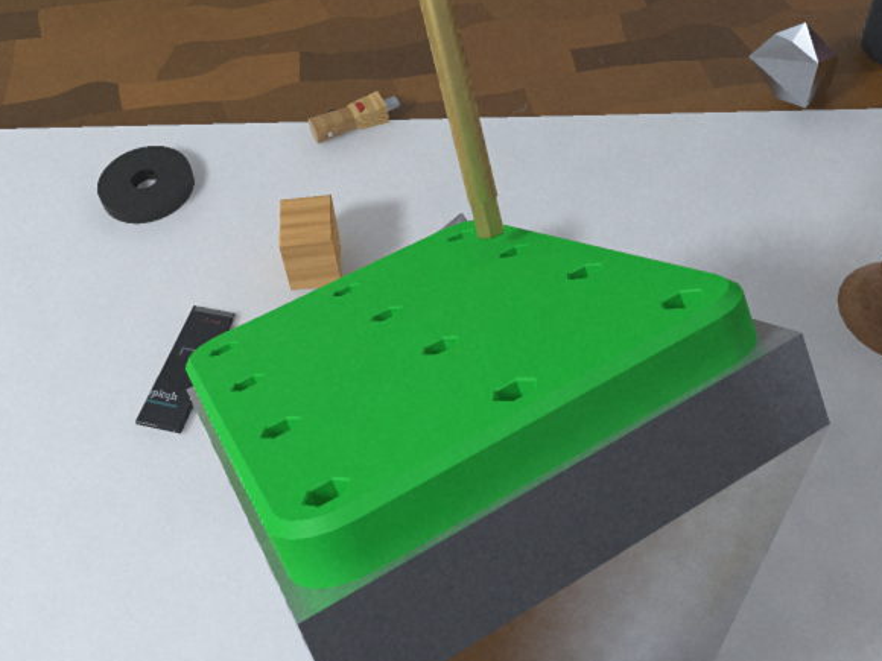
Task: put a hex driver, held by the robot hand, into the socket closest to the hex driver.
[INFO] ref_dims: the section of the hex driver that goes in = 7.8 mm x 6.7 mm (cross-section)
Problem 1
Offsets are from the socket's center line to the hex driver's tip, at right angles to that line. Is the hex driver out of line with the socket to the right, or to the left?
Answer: left

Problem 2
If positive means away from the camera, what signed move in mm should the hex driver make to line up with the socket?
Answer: -6.4 mm

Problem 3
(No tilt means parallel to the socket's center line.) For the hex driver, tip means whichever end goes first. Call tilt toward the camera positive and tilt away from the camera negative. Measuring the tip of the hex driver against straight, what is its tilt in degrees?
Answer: -3°

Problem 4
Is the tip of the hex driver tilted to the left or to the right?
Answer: The tip is tilted to the left.

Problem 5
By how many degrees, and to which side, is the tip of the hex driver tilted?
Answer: 7° to the left

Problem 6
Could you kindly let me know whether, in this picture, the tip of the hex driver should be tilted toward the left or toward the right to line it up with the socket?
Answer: The tip should be tilted toward the right.
